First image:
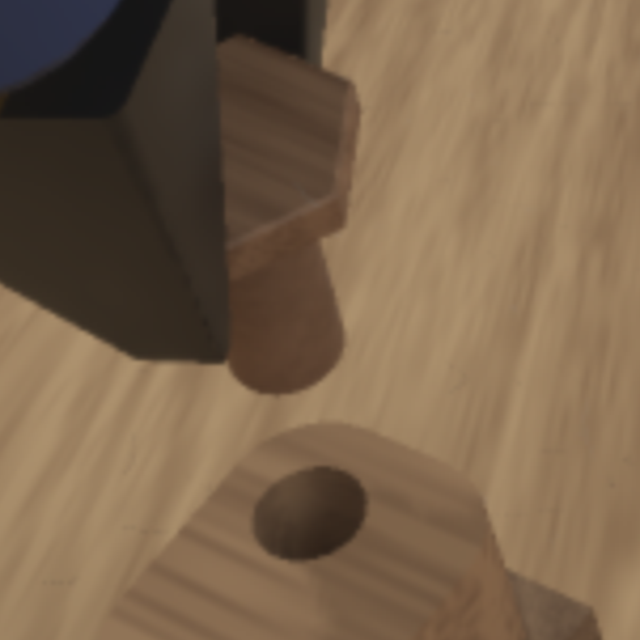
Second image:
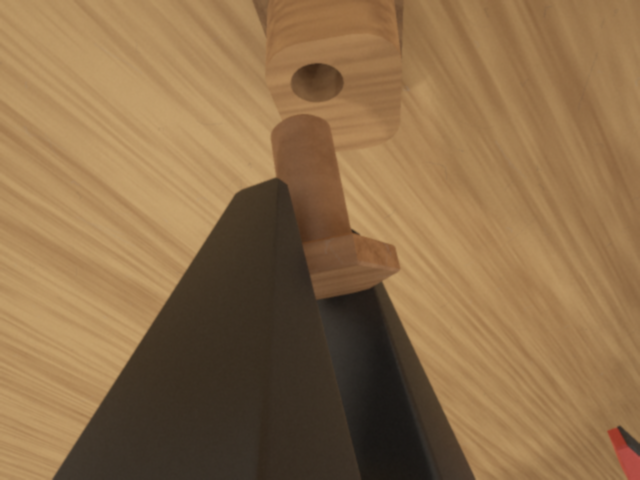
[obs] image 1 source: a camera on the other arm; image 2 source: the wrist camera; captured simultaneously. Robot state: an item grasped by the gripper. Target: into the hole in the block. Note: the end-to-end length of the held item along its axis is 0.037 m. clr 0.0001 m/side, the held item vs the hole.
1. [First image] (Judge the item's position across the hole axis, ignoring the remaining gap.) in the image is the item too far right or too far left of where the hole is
too far right

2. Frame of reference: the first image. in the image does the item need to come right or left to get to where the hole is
left

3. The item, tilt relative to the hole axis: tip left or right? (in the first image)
Left

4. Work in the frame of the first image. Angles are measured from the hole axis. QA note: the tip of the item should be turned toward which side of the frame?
Right

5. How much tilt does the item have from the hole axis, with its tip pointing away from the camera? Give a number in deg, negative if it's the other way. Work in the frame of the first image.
+7.8

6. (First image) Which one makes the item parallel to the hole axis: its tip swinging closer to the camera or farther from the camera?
Closer

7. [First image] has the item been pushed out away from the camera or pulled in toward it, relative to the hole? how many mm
pushed out away from the camera, 7 mm
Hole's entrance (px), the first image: (309,513)
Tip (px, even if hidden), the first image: (286,350)
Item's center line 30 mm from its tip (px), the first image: (234,186)
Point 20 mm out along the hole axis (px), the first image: (265,407)
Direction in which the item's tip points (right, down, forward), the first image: [0.27, 0.48, 0.84]
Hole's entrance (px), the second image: (317,84)
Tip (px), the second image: (300,130)
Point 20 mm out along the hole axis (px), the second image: (318,147)
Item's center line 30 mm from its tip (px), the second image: (320,251)
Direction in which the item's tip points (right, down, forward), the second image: [-0.16, -0.93, 0.32]
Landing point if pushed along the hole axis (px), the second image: (299,63)
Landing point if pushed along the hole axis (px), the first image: (329,459)
